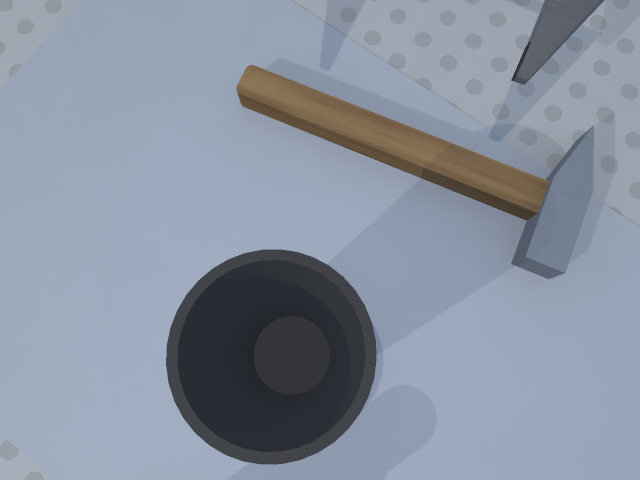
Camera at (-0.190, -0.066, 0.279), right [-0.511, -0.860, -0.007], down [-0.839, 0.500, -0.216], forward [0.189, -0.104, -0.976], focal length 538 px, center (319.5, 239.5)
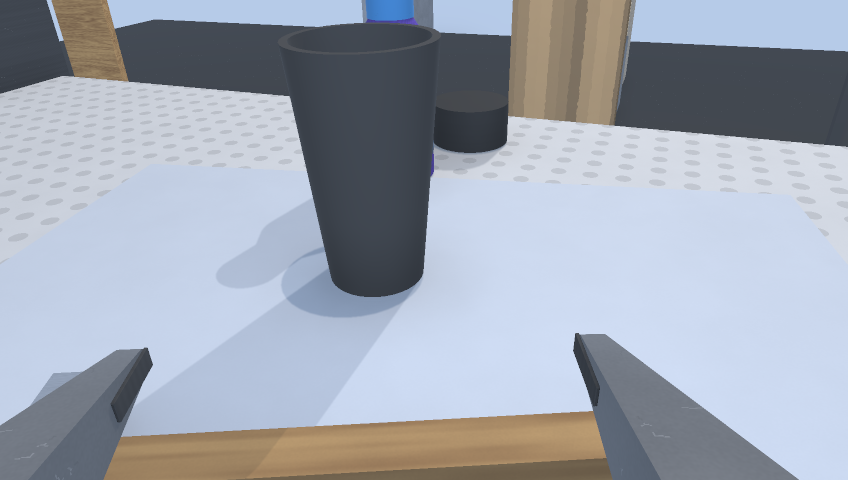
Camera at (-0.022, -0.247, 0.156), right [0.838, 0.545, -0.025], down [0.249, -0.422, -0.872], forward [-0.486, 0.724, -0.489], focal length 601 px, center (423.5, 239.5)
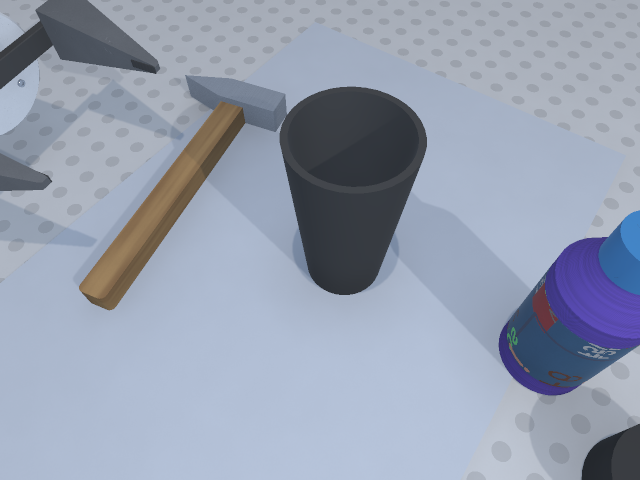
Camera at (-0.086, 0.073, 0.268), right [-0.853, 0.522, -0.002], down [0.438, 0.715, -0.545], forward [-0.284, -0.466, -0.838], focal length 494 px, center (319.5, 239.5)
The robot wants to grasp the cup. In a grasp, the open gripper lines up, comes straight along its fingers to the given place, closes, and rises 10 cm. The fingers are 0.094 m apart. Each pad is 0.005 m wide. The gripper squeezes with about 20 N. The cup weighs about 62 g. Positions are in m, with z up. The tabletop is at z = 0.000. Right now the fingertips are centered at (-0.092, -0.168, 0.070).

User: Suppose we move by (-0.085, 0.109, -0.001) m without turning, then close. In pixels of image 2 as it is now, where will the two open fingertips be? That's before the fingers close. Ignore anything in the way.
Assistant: (252, 143) and (475, 136)

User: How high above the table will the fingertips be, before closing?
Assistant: 0.069 m

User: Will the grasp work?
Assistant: Yes

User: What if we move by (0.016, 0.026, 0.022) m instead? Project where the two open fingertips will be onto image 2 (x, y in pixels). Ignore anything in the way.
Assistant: (274, 238) and (695, 225)

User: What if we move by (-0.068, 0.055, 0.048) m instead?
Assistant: (131, 55) and (441, 46)

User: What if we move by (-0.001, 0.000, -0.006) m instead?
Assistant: (152, 373) and (565, 359)

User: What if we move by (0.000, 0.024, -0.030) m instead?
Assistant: (254, 392) and (595, 381)
